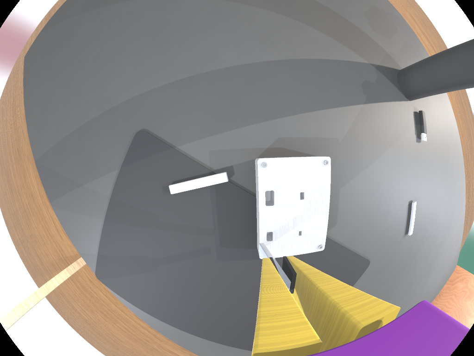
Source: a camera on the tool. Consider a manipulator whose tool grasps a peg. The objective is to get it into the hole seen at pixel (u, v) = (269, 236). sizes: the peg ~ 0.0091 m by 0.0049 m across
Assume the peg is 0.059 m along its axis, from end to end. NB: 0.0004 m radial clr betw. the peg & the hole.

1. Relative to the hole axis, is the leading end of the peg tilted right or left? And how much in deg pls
9° left
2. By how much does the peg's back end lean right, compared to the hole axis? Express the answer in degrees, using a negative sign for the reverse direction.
+9
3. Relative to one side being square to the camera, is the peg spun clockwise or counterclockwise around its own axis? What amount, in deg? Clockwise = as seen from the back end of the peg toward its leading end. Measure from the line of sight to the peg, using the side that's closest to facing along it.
Hard to tell from this view: probably between 42° clockwise and 14° clockwise. I'd look again from closer, or from another side.
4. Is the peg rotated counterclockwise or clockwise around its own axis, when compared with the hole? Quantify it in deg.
Hard to tell from this view: probably between 23° clockwise and 5° counterclockwise. I'd look again from closer, or from another side.
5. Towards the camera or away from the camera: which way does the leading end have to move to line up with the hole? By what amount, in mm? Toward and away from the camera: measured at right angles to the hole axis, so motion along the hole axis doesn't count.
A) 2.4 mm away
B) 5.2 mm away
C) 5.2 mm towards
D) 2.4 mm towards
C
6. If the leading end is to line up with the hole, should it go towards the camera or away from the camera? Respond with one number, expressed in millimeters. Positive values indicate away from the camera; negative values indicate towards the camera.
-5.2
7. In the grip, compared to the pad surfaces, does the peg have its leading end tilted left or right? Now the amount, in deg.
9° left
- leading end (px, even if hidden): (261, 247)
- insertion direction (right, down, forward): [-0.01, -0.11, 0.99]
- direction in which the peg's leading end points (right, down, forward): [-0.16, -0.09, 0.98]
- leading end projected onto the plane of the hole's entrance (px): (260, 244)
